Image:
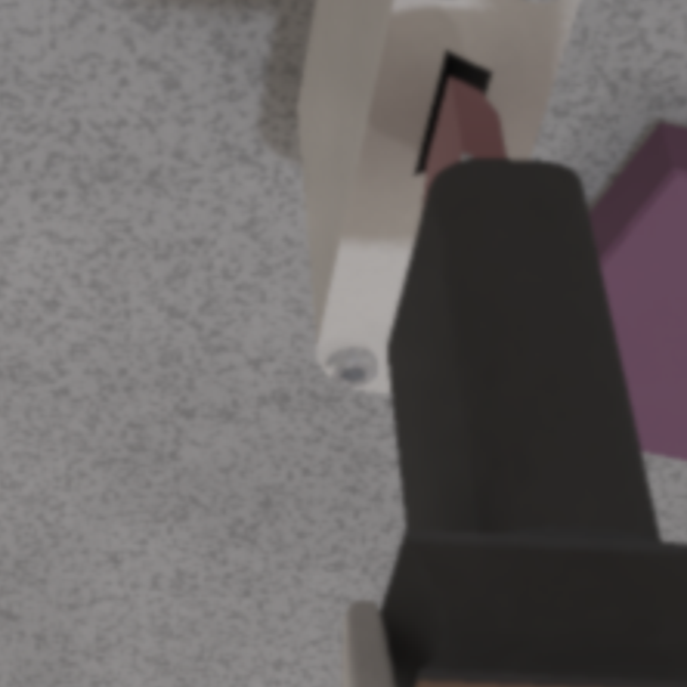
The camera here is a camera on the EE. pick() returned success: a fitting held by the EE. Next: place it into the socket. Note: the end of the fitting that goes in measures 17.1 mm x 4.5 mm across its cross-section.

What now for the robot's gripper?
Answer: It's lined up and straight, so slide it straight in.

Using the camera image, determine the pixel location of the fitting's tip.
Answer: [455, 123]

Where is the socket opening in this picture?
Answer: [454, 116]

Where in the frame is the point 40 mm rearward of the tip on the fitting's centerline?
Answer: [520, 527]

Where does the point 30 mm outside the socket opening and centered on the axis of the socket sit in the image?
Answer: [501, 400]

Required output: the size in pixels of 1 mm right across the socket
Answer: 11.0

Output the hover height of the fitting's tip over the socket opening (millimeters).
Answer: 0.9 mm

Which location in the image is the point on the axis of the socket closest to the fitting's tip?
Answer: [455, 123]

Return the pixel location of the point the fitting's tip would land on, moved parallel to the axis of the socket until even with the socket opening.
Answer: [454, 116]

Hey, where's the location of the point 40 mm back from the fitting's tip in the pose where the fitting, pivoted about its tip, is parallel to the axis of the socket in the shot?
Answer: [522, 527]
